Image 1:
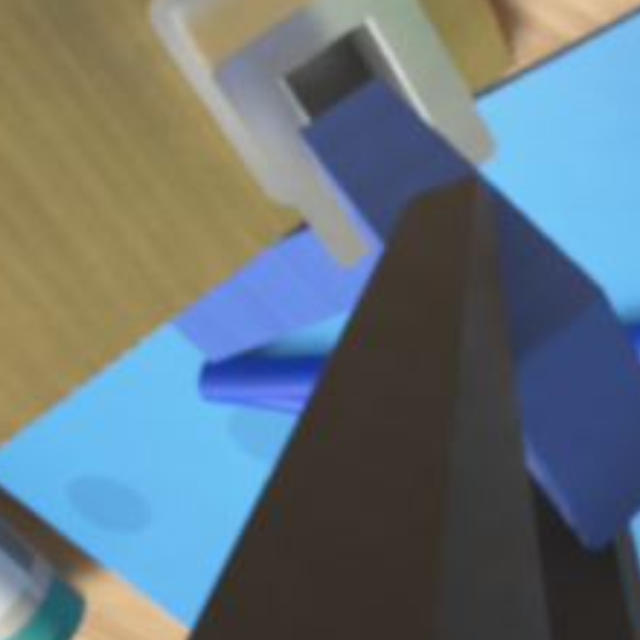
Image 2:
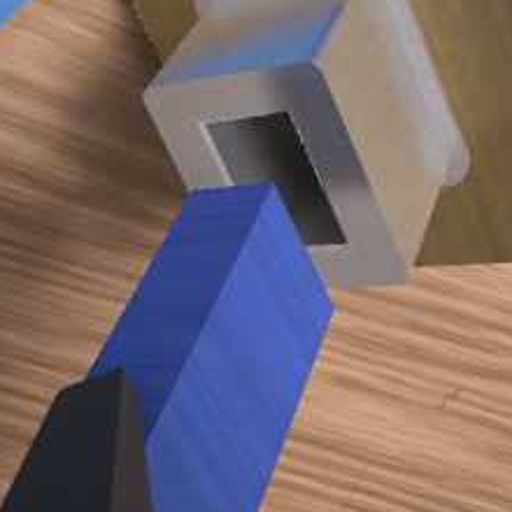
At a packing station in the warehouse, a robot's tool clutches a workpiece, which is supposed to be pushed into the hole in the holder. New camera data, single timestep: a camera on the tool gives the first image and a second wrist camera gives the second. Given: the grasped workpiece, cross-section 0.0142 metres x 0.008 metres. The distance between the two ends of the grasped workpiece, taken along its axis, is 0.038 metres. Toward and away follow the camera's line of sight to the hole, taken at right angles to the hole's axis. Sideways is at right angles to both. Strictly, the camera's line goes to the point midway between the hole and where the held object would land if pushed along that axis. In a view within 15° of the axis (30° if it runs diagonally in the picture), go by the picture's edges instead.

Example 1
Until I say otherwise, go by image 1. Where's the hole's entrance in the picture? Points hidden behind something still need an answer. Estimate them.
(364, 113)

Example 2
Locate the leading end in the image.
(376, 165)

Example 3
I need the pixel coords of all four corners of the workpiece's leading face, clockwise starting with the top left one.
(295, 129), (377, 73), (450, 199), (374, 256)

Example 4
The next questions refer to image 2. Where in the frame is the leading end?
(265, 247)

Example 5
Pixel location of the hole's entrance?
(274, 186)

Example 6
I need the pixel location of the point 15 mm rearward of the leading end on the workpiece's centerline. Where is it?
(202, 382)

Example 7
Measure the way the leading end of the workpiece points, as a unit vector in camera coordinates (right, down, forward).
[0.39, -0.55, 0.74]

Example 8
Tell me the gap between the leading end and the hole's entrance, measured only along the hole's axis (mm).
8.6

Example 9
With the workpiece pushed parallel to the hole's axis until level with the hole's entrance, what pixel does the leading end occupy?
(296, 186)

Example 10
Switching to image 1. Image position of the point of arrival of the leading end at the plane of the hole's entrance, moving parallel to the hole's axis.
(342, 126)

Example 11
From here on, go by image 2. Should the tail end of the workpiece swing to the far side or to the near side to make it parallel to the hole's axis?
Near side

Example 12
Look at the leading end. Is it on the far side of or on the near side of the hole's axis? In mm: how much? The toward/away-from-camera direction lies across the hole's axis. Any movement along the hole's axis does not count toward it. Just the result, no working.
1.4 mm to the near side

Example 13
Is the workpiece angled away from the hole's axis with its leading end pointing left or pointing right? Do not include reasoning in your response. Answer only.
Left

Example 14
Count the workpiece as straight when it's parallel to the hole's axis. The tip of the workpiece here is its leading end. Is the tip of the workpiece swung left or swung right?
It's swung left.

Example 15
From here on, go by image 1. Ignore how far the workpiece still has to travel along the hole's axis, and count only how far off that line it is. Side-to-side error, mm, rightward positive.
-2.2 mm

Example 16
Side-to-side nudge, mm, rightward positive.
2.2 mm
